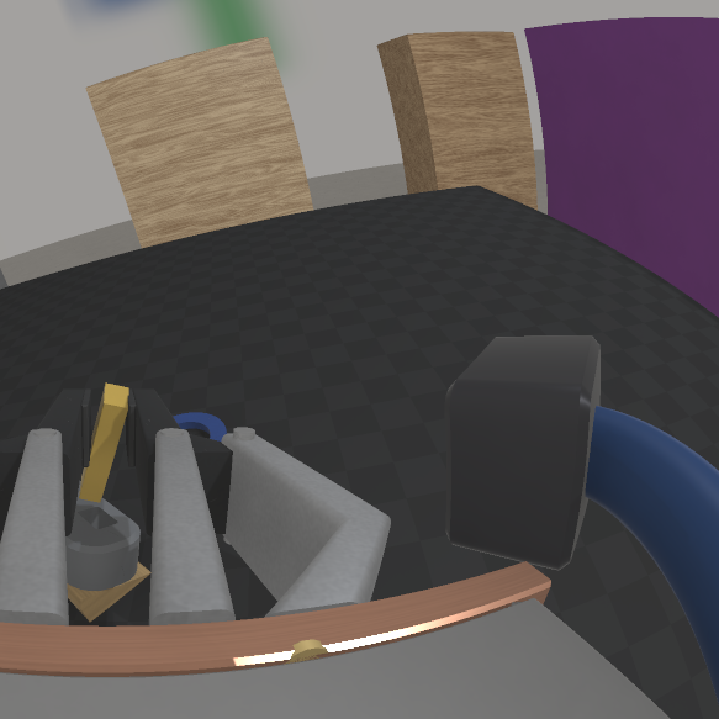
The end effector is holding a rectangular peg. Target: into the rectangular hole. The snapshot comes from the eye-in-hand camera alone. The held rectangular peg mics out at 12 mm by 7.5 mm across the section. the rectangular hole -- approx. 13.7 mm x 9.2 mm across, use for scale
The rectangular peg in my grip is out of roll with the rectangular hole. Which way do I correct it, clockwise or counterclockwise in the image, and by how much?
Counterclockwise, by 34°.
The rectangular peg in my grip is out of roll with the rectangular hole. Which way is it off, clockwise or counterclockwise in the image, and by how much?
Clockwise, by 34°.
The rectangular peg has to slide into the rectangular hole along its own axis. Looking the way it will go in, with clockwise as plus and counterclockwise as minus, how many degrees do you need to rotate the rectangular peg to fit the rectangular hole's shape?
-34°
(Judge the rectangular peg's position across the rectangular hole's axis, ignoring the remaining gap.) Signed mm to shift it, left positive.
-3 mm
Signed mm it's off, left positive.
3 mm
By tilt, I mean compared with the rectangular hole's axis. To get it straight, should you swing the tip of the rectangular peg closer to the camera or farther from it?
closer
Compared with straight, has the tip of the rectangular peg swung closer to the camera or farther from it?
farther
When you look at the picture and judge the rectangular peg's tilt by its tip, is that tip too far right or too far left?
The tip is too far left.
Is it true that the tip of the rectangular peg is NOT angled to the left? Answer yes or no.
no
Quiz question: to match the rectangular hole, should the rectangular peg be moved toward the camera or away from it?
Toward it
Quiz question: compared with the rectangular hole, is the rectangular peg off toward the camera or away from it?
Away from it
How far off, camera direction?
3 mm too far from the camera.
